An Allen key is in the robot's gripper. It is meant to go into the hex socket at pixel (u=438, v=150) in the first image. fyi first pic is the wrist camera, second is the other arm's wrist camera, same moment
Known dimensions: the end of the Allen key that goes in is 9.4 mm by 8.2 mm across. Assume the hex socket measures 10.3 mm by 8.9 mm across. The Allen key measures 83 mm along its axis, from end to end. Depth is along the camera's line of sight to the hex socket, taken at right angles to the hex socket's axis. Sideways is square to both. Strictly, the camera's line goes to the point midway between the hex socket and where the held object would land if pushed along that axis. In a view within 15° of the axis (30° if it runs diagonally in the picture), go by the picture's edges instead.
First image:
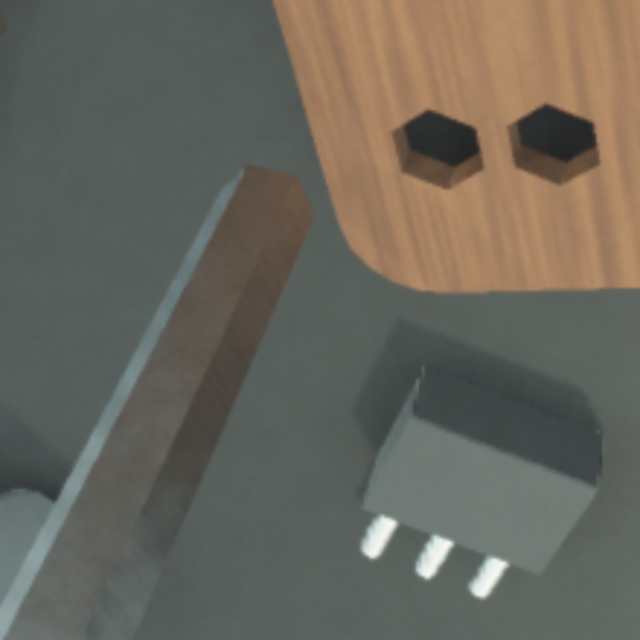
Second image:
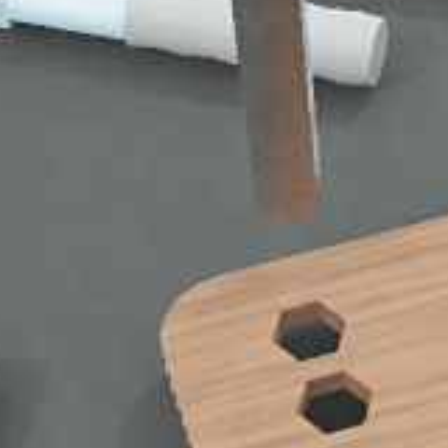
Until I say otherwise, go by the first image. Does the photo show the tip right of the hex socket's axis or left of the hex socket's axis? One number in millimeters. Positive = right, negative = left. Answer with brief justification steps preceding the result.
Tip at [270, 198], hex socket at [438, 150]
Gap along the axis ≈ 9.8 mm
Pushed straight in, it lands at [298, 139]
Its miss has a component of 133.2 px left
Scale that way ≈ 9.83 px/mm
Offset = 133.2 / 9.83 = 13.6 mm
So: -13.6

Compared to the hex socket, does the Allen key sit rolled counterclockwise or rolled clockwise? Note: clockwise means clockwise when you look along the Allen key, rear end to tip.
Counterclockwise

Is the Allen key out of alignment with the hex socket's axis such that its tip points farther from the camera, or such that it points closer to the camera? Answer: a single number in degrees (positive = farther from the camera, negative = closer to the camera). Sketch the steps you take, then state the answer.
Tip at [270, 198]
30 mm back along its center line: [160, 427]
If it were straight, that would be at [160, 427]
The difference has a component of 0.0 px farther from the camera
At about 8.07 px/mm, that's 0.0 / 8.07 = 0.0 mm
Its rear end leans asin(0.0 / 30) = 0° that way
So: 0

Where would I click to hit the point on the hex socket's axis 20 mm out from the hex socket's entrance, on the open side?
[394, 279]

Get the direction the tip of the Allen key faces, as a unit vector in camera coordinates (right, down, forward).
[0.12, -0.57, 0.82]

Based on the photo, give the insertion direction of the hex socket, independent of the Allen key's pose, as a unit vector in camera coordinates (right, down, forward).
[0.12, -0.57, 0.82]

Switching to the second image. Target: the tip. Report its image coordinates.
[289, 199]

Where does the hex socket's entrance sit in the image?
[309, 331]

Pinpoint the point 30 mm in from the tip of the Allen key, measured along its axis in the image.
[272, 39]

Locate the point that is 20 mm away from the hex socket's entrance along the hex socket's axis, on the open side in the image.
[299, 235]

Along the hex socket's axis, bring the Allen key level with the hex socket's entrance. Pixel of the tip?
[294, 245]
